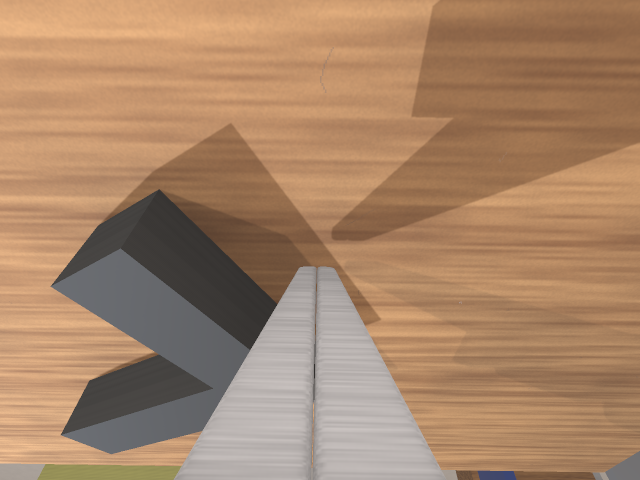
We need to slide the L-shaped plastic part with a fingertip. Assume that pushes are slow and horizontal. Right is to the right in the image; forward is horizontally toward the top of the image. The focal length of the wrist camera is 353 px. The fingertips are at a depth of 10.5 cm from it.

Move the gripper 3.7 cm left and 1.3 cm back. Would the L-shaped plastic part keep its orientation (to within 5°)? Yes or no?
No
